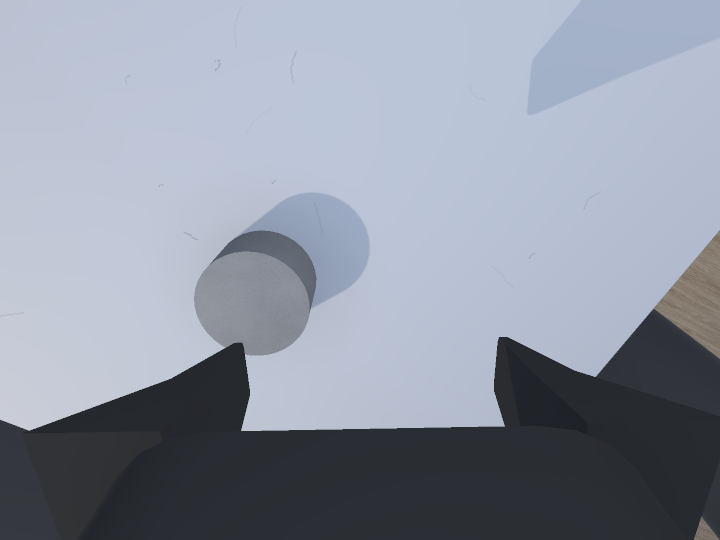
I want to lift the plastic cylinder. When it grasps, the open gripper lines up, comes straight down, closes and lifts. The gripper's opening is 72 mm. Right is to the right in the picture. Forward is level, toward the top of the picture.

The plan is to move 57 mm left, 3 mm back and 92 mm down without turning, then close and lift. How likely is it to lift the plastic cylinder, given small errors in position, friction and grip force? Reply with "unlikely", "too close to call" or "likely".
likely
